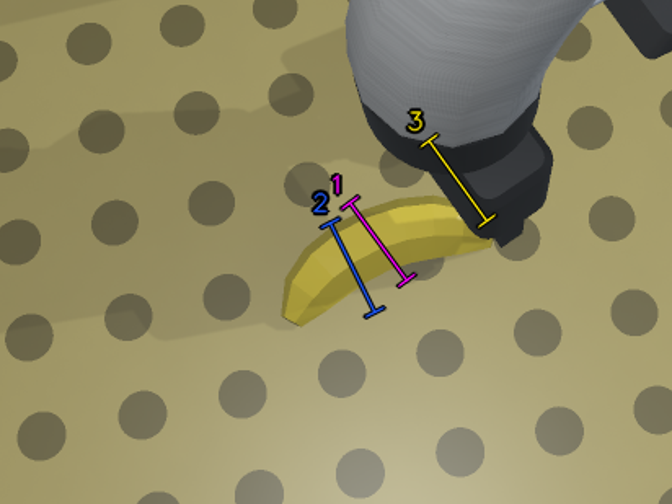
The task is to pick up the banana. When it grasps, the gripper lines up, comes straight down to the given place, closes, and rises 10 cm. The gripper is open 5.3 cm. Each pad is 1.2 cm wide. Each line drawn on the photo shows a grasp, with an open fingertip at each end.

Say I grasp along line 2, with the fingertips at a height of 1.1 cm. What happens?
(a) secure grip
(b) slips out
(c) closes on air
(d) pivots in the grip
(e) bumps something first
a
